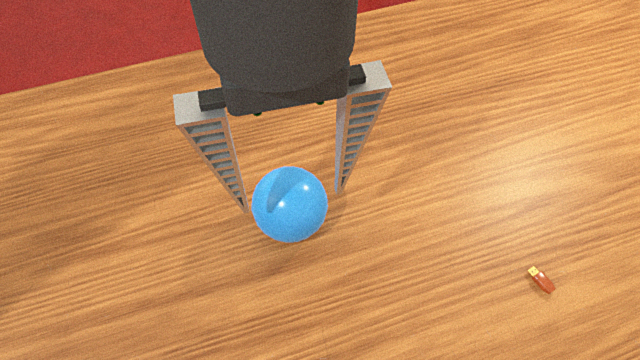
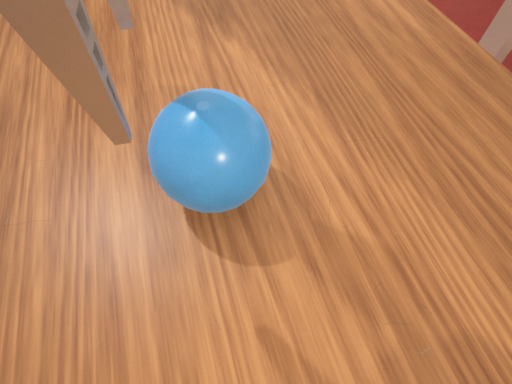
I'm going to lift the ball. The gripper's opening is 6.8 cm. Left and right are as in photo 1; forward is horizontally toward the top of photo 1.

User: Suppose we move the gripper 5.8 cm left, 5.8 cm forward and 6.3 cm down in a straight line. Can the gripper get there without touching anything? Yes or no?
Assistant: No
